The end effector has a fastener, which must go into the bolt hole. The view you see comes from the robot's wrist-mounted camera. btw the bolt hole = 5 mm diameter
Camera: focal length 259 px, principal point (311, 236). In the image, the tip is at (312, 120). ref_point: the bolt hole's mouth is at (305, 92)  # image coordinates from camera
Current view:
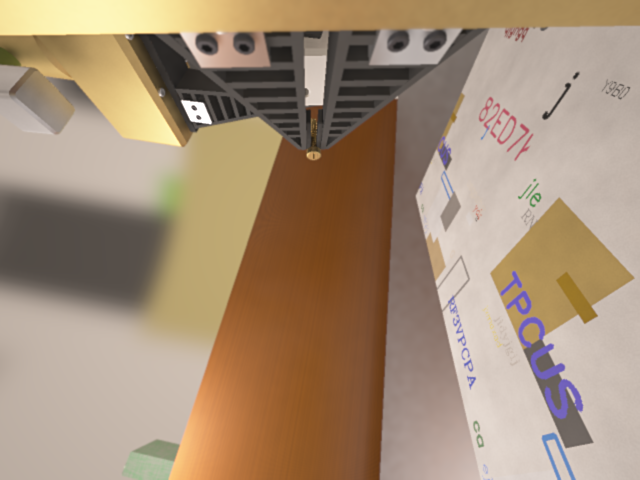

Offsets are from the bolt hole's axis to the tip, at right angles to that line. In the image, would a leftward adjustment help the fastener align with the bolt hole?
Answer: Yes

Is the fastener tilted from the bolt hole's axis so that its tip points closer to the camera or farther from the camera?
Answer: Closer

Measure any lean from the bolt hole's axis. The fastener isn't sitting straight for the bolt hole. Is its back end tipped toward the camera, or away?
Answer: Away

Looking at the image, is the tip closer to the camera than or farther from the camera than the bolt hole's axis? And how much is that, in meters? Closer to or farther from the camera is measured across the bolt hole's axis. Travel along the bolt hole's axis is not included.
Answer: Farther, 0.0026 m

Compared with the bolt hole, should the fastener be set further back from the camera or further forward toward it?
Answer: Further forward
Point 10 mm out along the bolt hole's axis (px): (305, 104)
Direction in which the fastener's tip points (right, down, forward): [-0.02, -0.96, 0.29]
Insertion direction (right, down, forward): [-0.02, -0.90, 0.43]
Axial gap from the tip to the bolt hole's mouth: 0.0208 m
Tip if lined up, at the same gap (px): (305, 117)
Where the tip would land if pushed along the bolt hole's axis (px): (312, 96)
